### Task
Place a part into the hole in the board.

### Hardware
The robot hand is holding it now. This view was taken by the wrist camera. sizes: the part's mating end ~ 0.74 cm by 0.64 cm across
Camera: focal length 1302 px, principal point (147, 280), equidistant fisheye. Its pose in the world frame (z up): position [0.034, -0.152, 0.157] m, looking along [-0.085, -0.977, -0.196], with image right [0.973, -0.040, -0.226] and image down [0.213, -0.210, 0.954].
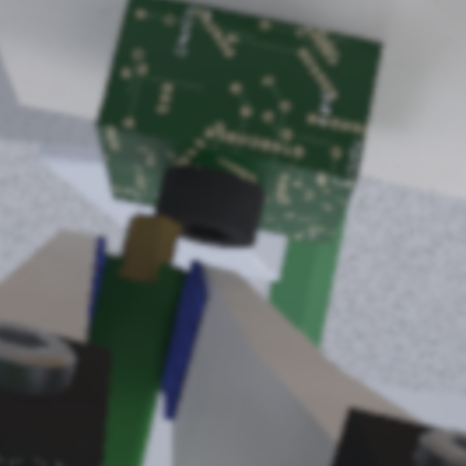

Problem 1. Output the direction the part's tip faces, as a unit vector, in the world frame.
[0.00, 0.00, -1.00]

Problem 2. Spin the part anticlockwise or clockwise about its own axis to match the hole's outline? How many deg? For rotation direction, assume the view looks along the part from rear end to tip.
Hard to tell from this view: somewhere between 21° clockwise and 9° anticlockwise. A closer look or another angle would help.

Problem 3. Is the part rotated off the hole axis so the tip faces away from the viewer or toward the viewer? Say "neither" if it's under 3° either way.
neither

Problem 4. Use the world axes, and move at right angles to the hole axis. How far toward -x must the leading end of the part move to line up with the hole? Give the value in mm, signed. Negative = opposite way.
-6.5

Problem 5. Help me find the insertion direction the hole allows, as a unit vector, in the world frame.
[0.00, 0.00, -1.00]
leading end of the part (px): (155, 220)
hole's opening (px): (203, 232)
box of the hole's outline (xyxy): [174, 222, 232, 241]
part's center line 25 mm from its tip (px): (112, 403)
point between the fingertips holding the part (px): (134, 305)
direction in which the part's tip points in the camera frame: [0.23, -0.95, 0.20]

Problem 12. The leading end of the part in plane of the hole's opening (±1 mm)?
yes
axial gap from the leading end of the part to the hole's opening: 0.1 mm
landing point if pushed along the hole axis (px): (155, 220)
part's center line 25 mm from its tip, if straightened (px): (112, 403)
